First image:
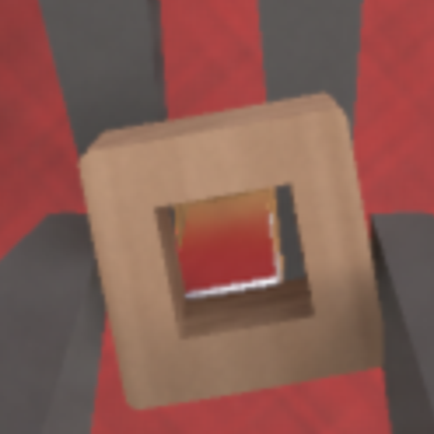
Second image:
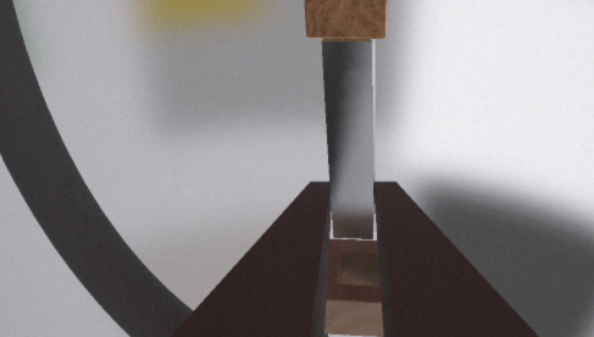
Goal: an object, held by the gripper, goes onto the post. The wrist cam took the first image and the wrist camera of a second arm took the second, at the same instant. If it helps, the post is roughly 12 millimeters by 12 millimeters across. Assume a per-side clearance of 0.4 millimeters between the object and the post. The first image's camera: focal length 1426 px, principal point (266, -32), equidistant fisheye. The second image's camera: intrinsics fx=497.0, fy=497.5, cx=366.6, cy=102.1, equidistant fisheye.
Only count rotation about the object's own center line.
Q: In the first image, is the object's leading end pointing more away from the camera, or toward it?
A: away
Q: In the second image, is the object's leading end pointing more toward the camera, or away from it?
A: toward
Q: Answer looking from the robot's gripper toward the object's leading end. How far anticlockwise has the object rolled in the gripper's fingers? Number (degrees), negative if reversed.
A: 10
